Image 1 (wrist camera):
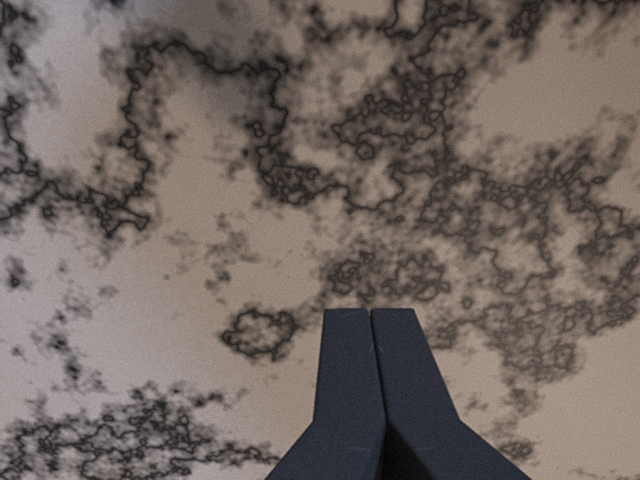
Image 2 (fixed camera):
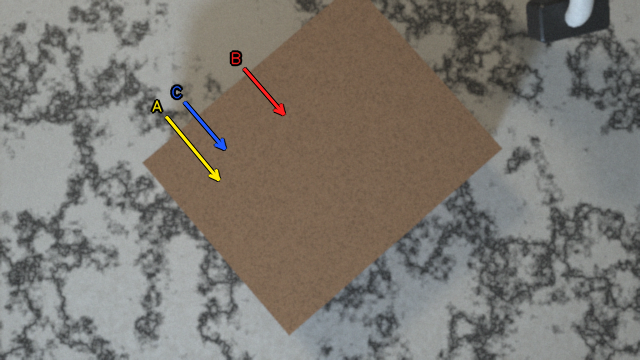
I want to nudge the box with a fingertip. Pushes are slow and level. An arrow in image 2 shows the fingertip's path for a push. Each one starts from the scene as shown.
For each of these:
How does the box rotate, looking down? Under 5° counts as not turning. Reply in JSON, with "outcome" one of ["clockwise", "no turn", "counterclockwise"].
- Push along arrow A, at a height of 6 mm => {"outcome": "counterclockwise"}
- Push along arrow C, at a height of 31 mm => {"outcome": "counterclockwise"}
